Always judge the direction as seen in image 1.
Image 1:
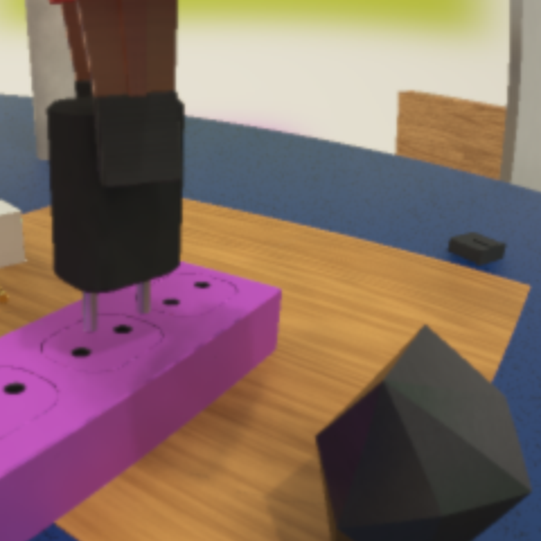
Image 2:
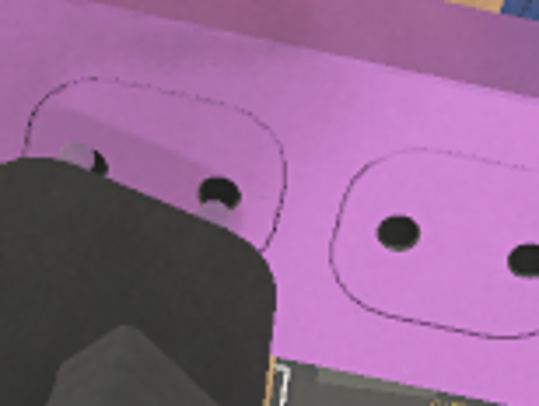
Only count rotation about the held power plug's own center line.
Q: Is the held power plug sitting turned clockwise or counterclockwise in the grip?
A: Counterclockwise
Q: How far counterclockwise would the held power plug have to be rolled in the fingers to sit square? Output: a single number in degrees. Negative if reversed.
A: -27
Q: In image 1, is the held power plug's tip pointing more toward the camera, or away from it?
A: Away
